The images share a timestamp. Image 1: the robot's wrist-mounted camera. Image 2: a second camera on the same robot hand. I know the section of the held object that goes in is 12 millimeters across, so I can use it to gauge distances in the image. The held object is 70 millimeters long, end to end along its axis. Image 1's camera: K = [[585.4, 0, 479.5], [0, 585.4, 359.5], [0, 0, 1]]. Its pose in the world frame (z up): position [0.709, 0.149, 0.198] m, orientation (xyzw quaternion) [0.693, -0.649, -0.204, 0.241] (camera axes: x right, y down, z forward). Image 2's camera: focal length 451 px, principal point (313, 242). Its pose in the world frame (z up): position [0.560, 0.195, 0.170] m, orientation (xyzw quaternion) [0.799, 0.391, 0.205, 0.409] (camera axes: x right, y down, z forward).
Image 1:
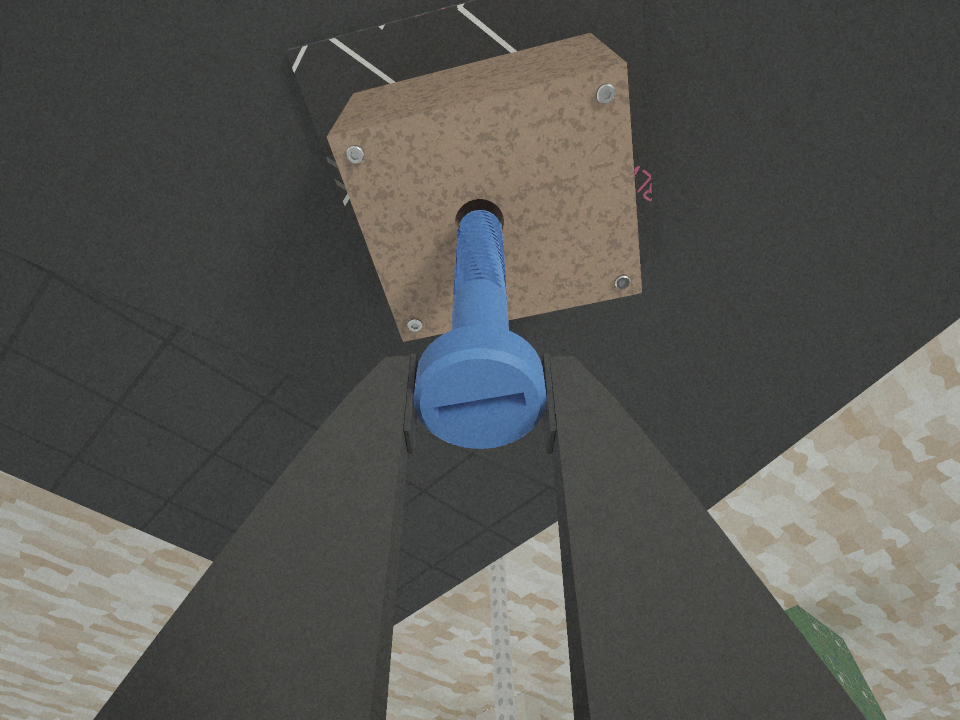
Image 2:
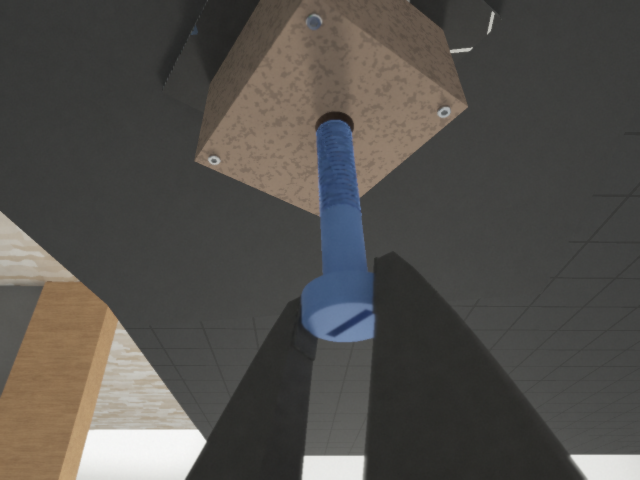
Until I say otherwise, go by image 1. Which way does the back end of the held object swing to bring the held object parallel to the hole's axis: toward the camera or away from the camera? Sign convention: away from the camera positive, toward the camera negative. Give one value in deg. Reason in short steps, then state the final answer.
Tip at (480, 230)
50 mm back along its center line: (480, 338)
If it were straight, that would be at (487, 336)
The difference has a component of 1.3 px away from the camera
At about 4.18 px/mm, that's 1.3 / 4.18 = 0.3 mm
Its back end leans asin(0.3 / 50) = 0° that way
Final answer: 0

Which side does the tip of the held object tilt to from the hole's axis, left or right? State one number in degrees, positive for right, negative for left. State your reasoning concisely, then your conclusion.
Tip at (480, 230)
50 mm back along its center line: (480, 338)
If it were straight, that would be at (487, 336)
The difference has a component of 7.8 px left
At about 5.08 px/mm, that's 7.8 / 5.08 = 1.5 mm
Its back end leans asin(1.5 / 50) = 2° that way, so its tip points right
Final answer: 2

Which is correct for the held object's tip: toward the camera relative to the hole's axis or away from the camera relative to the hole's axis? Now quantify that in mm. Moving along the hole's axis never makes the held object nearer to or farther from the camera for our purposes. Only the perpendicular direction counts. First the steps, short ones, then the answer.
Image 1: tip at (480, 230), hole at (479, 222)
Image 2: tip at (333, 133), hole at (334, 127)
Let g be the gap along the axis, d the offset away from image 1's camera, and s the offset to the right in image 1
s ≈ 0.0 mm
In image 1 it looks 1.9 mm out along the axis: 0.4 g + 0.92 d = 1.9
In image 2 it looks 1.9 mm out along the axis: 0.65 g - 0.57 d + 0.5 s = 1.9
Solving: g = 3.4 mm, d = 0.6 mm
Final answer: 0.6 mm away
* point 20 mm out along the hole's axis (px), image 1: (481, 256)
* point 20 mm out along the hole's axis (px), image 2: (336, 169)
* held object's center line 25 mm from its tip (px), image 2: (338, 187)
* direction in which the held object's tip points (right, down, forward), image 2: [-0.03, -0.80, 0.60]
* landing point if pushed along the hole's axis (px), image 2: (333, 126)
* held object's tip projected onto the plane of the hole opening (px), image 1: (479, 224)
